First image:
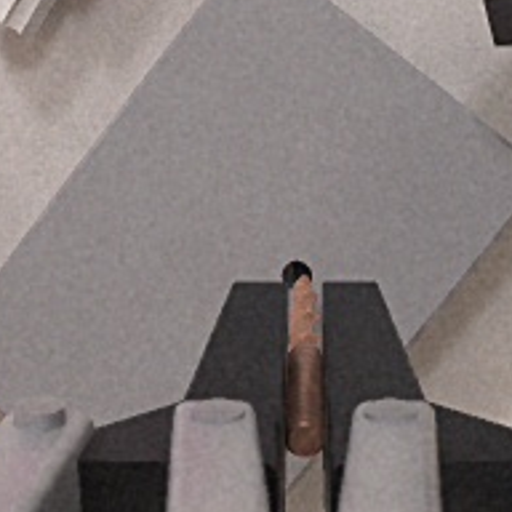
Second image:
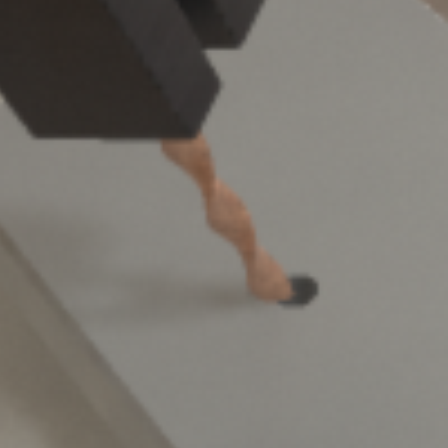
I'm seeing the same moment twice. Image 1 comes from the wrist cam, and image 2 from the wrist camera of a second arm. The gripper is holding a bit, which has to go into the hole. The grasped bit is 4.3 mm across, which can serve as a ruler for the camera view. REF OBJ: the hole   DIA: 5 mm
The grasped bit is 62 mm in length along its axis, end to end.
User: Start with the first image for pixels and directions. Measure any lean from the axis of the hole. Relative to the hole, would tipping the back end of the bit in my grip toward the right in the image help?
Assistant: No
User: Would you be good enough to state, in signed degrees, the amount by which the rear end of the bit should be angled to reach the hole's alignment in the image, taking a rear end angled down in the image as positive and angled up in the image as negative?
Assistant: -10°
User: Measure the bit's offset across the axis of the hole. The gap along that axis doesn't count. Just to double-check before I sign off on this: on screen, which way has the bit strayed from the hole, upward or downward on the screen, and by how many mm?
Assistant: Downward, 1.9 mm
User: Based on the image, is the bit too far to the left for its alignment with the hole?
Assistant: No
